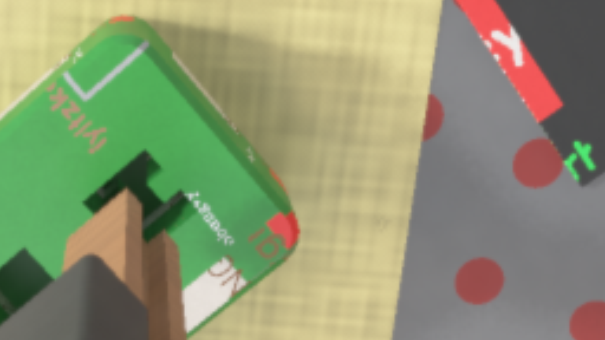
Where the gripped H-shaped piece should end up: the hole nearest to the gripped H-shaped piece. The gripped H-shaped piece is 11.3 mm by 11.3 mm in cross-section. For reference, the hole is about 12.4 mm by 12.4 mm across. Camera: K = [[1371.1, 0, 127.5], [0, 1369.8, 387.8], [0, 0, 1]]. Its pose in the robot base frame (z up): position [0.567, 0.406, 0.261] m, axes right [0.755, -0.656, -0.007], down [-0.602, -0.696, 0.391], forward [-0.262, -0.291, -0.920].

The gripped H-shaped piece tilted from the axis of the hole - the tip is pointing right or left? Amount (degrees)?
0°
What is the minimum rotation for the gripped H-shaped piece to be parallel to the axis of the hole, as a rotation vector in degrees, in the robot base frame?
[0, 0, 0]
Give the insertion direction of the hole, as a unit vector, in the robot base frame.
[0.00, 0.00, -1.00]
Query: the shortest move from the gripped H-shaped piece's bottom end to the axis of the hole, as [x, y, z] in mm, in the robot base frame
[3.6, 0.3, 0.0]
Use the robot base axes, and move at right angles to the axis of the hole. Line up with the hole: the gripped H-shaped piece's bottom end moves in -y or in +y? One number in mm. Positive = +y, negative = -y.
0.3
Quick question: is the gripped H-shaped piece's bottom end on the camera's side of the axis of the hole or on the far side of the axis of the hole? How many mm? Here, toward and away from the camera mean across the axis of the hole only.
Far side, 2.7 mm
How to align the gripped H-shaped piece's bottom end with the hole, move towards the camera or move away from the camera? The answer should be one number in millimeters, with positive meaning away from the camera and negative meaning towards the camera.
-2.7
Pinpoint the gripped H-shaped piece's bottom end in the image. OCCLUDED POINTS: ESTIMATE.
(123, 241)
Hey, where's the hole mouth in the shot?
(140, 206)
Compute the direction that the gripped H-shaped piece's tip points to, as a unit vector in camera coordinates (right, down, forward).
[0.01, -0.39, 0.92]
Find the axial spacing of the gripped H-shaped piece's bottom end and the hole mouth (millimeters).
9.4 mm
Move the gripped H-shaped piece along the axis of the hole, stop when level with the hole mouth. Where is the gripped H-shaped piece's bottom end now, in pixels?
(123, 223)
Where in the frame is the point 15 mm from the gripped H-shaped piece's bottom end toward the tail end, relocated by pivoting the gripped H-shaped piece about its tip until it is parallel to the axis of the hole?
(121, 274)
